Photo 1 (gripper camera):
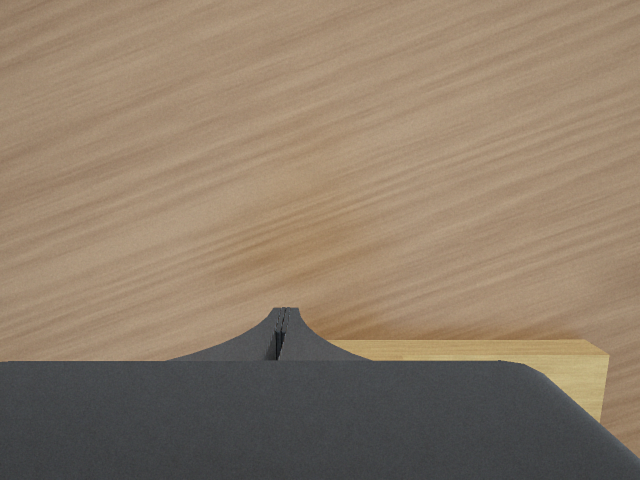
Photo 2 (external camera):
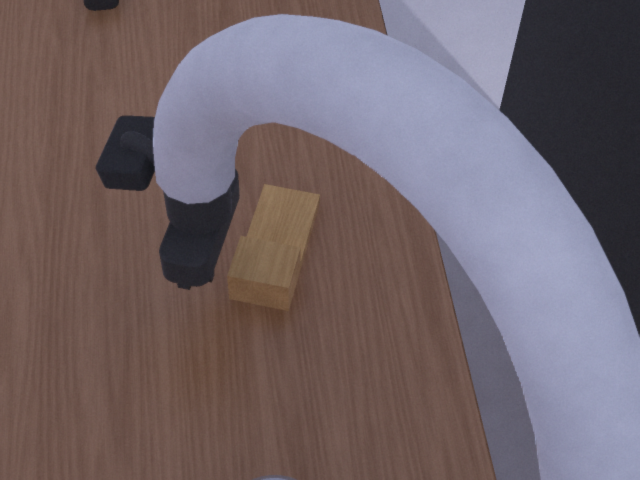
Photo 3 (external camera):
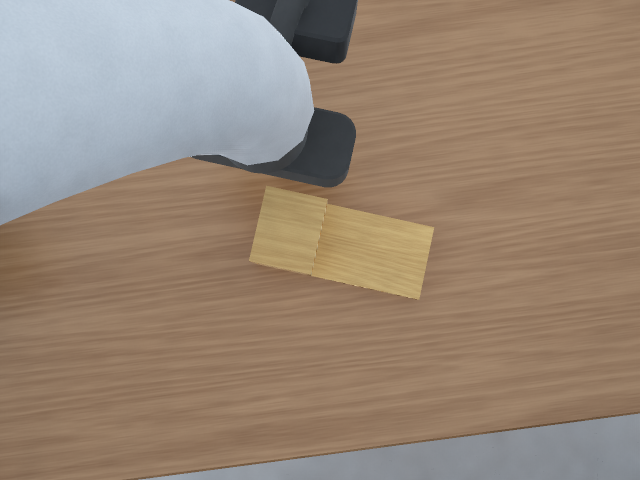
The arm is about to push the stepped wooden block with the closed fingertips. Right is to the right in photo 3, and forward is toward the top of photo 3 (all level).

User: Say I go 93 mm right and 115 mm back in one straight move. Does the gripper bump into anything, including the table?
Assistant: Yes
